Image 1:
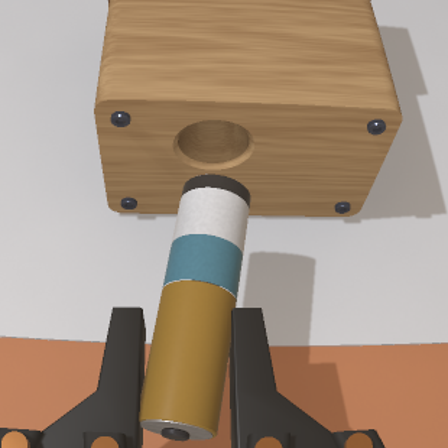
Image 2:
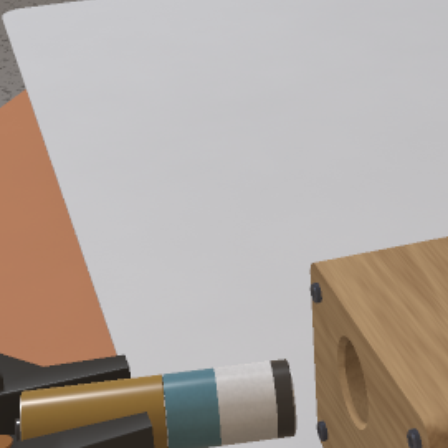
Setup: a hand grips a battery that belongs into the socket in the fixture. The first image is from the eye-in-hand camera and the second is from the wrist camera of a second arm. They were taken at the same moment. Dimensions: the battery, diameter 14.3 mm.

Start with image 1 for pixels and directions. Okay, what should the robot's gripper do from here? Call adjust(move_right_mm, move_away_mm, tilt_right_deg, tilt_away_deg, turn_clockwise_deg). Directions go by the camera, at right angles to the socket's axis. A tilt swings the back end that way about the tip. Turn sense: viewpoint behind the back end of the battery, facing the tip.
adjust(-0.5, 0.1, 9, 1, 0)
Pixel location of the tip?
[216, 193]
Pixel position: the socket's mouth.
[213, 146]
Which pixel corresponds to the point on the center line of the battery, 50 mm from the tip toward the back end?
[176, 430]
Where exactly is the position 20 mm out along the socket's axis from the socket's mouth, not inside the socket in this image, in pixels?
[215, 224]
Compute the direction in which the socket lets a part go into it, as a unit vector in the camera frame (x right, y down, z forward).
[-0.01, -0.85, 0.53]
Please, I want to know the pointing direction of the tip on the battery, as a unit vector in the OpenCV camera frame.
[0.15, -0.83, 0.53]
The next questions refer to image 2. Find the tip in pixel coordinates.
[291, 397]
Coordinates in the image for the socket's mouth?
[352, 382]
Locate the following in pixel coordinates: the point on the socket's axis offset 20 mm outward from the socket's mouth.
[252, 405]
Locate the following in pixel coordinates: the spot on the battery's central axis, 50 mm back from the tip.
[23, 431]
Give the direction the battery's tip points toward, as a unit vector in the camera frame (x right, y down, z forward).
[0.98, -0.08, 0.16]
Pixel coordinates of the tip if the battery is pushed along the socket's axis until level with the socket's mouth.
[353, 383]
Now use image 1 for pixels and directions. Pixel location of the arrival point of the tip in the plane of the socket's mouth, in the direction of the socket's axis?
[215, 146]
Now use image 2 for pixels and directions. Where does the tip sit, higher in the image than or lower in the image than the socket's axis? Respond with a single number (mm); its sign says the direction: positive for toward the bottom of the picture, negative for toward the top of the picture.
0.2
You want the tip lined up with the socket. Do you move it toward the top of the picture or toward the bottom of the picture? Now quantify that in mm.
Up, 0.2 mm
